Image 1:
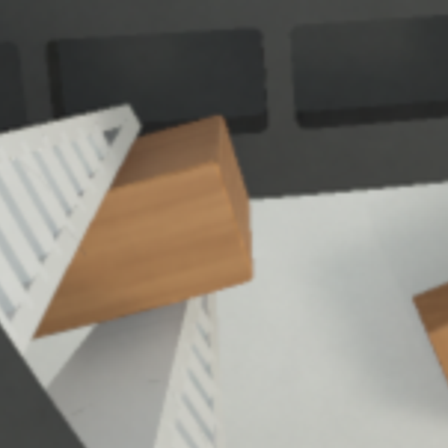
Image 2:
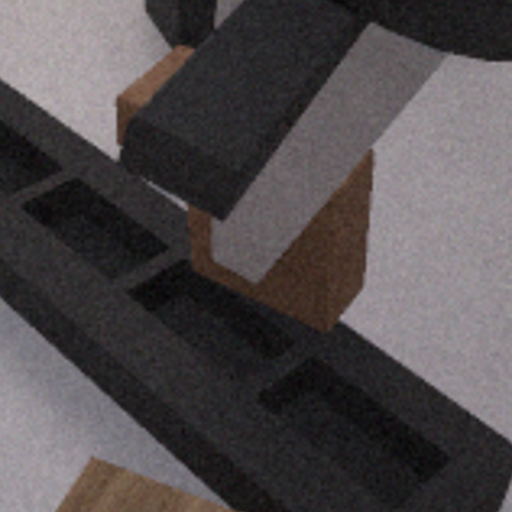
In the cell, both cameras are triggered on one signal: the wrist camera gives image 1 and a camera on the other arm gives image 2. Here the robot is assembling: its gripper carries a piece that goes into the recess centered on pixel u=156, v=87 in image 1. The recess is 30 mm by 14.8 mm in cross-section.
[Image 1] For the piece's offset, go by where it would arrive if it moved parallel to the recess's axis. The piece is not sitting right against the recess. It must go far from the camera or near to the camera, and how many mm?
Near to the camera, by 13.5 mm.
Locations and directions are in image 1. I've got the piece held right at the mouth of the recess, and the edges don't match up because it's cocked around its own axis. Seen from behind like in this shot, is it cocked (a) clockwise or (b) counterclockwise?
b
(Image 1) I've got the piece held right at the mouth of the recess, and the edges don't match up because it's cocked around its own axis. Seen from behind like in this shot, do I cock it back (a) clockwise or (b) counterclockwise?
a
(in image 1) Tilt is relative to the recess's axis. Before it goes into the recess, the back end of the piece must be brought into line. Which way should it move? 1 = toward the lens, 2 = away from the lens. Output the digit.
2
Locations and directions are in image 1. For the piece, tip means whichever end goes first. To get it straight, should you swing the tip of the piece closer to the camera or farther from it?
closer
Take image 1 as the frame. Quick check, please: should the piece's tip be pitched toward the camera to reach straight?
Yes
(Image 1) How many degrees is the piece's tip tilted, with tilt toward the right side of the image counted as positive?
2°
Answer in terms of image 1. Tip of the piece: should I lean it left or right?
Left.
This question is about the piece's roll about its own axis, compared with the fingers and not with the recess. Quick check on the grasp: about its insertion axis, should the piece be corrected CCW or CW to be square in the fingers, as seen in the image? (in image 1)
CCW
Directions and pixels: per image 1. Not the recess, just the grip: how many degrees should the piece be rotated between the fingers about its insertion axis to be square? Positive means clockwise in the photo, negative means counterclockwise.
-10°
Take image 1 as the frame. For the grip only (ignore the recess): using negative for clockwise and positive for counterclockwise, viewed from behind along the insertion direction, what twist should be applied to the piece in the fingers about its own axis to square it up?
10°
